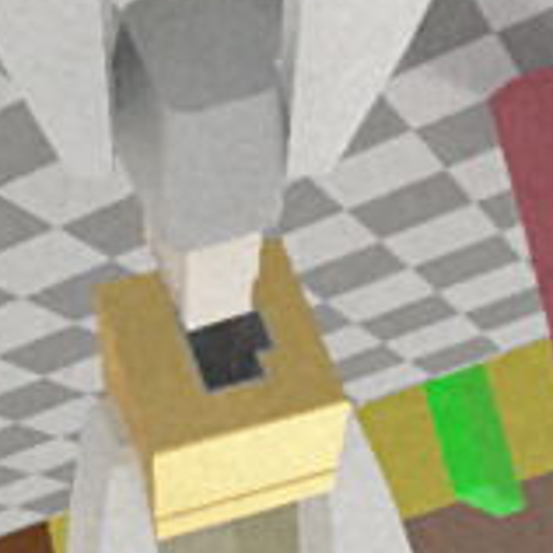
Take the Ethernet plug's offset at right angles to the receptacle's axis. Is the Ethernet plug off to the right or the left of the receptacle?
It's off to the left.

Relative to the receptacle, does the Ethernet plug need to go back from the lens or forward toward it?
Back from the lens, 7.1 mm.
